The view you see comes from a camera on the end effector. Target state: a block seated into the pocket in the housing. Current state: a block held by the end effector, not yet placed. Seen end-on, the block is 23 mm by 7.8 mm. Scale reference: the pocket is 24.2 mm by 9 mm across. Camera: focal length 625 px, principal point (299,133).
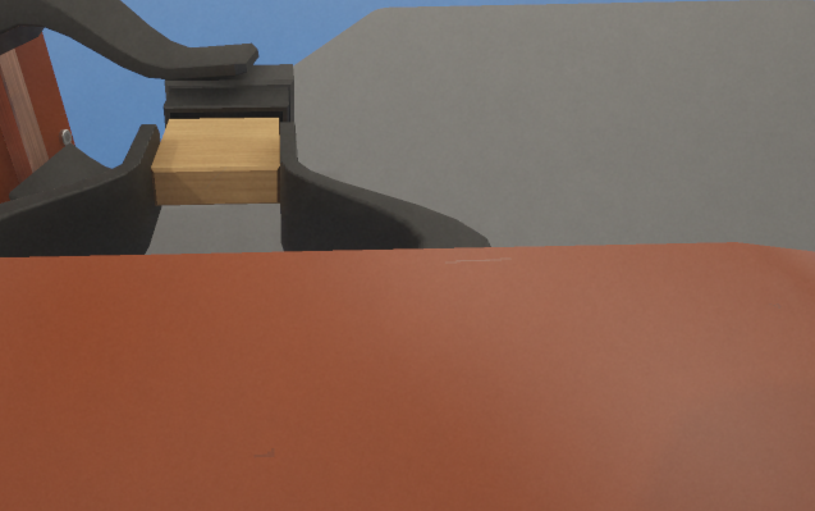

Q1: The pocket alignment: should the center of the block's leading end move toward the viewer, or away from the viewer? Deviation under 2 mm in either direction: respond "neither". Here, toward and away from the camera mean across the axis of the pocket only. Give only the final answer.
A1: neither
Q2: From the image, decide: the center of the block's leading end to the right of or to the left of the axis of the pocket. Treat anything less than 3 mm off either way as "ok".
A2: ok
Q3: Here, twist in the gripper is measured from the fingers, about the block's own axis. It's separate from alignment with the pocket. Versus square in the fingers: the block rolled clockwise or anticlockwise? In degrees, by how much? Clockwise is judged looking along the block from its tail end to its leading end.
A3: 0 degrees
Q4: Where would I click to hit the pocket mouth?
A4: (227,131)
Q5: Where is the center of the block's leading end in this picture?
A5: (225,134)
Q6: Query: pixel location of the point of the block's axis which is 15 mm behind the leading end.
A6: (219,167)
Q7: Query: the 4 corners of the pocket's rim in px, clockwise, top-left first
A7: (169,112), (282,111), (283,148), (173,150)
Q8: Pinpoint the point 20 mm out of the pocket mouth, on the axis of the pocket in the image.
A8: (220,174)
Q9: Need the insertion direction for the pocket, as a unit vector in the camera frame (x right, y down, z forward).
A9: [-0.04, -0.41, 0.91]
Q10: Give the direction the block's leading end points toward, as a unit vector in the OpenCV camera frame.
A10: [-0.04, -0.42, 0.91]
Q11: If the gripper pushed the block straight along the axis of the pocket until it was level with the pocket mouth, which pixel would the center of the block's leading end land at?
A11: (226,128)
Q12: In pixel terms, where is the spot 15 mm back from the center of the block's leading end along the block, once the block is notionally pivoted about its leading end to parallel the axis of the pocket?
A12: (219,166)
